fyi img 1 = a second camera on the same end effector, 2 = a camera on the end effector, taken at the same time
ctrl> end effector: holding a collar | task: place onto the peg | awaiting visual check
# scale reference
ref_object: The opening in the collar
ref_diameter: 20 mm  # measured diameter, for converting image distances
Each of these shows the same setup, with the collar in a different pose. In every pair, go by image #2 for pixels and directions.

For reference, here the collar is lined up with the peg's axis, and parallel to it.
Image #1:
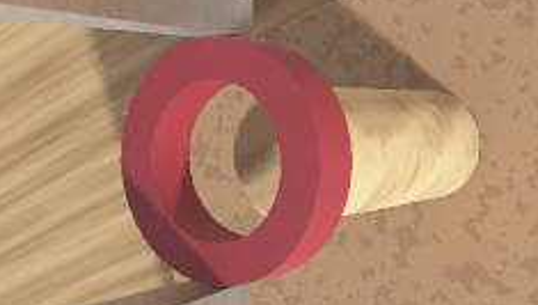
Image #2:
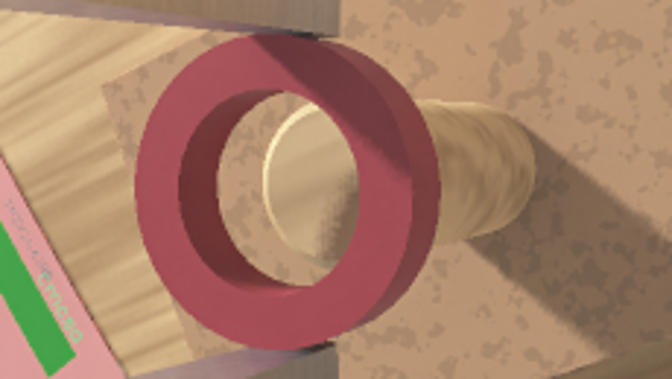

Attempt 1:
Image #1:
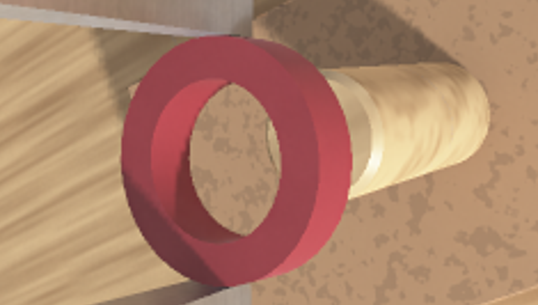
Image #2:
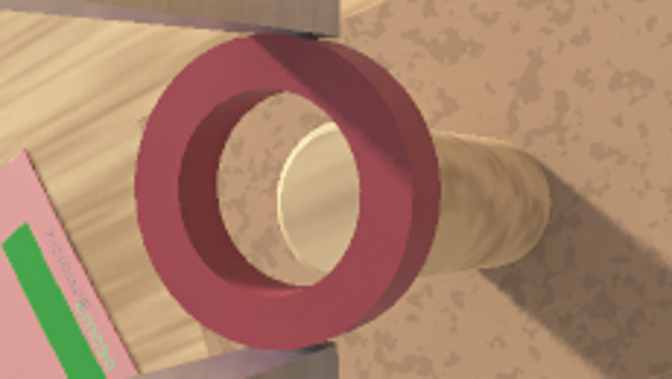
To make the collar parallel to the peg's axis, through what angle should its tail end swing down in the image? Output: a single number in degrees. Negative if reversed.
-4
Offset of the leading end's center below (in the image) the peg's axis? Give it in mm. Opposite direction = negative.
-1.4
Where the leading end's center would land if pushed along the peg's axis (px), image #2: (363, 190)
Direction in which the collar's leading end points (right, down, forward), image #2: [0.18, -0.02, 0.98]
